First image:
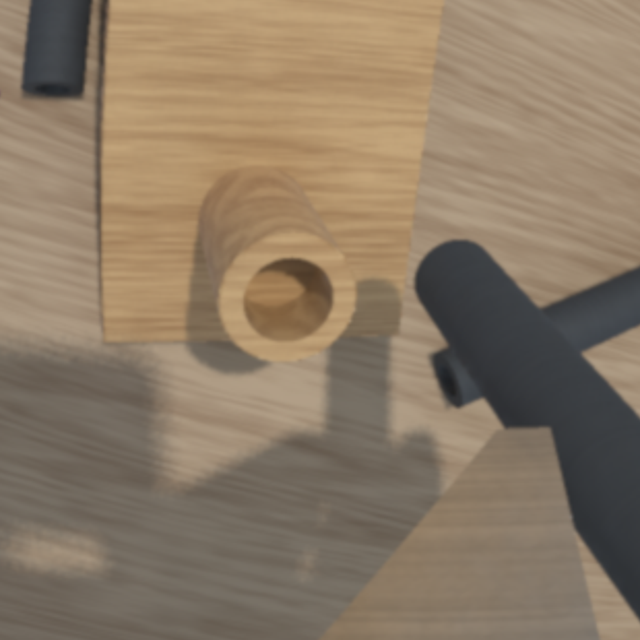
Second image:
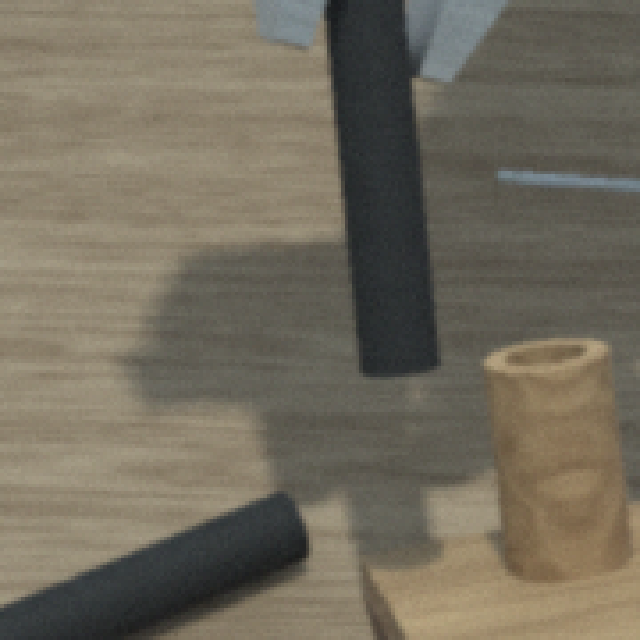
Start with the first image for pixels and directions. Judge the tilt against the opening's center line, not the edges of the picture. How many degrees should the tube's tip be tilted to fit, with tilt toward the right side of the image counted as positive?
-1.8°

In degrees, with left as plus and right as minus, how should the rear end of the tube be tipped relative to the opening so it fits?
-1.8°

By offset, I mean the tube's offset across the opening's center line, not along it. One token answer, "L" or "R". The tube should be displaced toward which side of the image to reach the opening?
L
